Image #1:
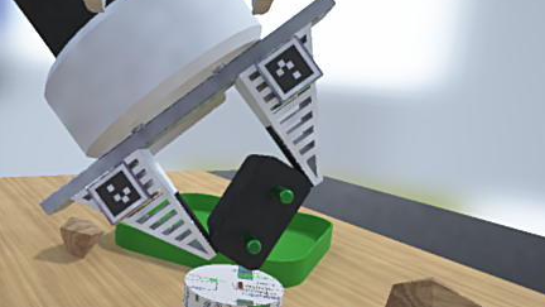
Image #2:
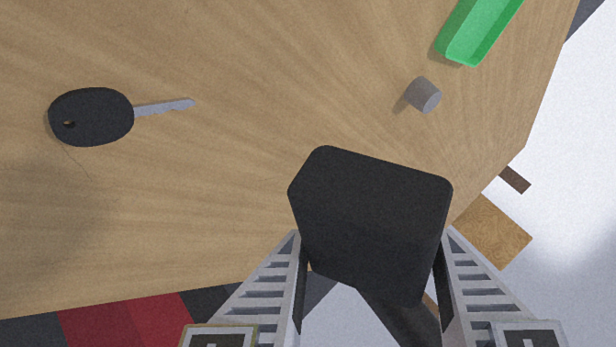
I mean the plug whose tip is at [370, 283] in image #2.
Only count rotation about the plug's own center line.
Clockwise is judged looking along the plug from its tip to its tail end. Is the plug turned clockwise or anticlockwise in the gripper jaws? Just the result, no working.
Anticlockwise
